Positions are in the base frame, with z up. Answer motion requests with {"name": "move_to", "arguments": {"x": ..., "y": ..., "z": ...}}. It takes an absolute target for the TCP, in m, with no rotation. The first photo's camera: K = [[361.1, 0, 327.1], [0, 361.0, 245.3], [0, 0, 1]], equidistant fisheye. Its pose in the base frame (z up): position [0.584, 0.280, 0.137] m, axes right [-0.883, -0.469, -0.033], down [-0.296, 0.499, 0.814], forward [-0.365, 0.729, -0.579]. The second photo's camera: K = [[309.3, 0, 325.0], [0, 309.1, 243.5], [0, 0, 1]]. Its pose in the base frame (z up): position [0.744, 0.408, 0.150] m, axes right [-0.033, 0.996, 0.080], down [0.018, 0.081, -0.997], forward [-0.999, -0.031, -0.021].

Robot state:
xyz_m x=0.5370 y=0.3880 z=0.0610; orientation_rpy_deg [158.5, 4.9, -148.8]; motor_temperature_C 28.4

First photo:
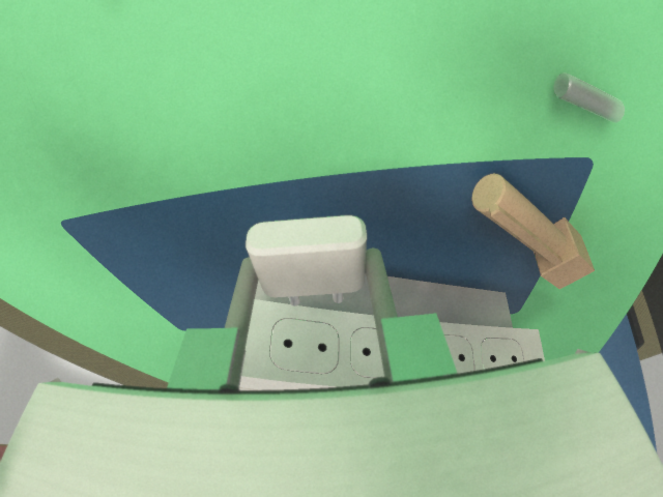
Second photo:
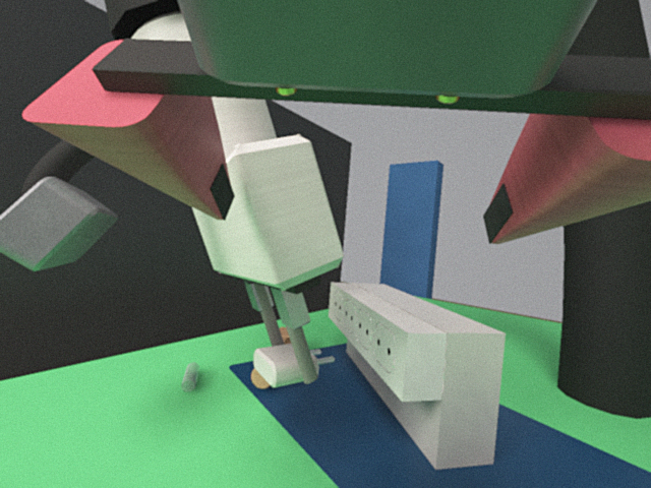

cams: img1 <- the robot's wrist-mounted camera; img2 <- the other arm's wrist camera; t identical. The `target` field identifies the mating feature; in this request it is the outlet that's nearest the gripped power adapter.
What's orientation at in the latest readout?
[158.5, 4.9, -148.8]
